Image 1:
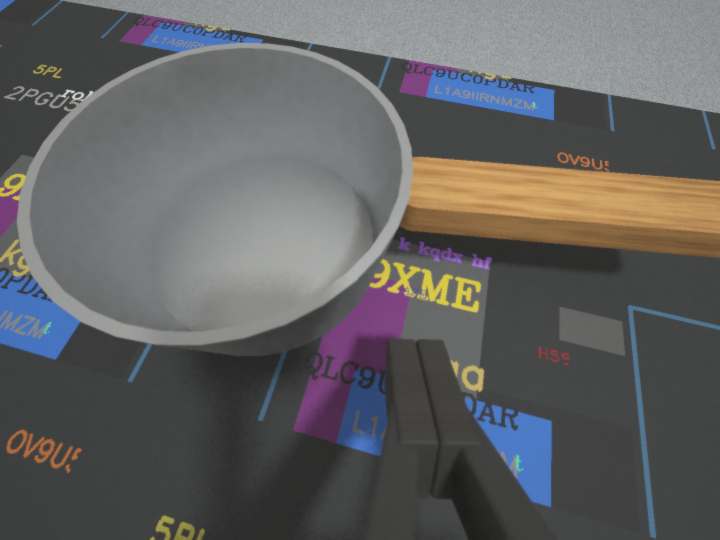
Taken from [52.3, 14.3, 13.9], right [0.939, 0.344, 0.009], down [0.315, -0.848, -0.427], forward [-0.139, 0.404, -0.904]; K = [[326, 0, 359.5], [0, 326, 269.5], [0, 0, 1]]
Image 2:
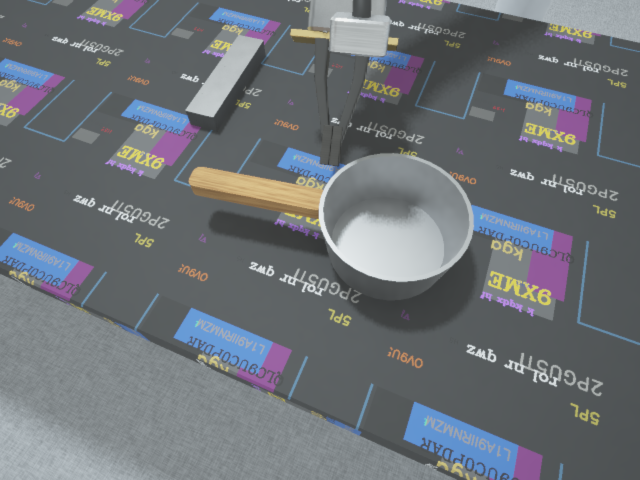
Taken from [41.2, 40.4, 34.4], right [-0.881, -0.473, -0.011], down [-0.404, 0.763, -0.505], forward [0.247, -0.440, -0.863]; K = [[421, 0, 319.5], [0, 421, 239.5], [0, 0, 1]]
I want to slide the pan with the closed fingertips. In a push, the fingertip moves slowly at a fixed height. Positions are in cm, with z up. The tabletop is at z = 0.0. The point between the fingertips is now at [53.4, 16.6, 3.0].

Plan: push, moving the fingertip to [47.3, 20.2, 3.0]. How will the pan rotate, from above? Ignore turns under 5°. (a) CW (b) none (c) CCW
b

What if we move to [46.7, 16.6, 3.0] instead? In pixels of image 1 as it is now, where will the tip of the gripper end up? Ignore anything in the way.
[232, 296]

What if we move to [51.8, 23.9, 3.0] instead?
[426, 185]
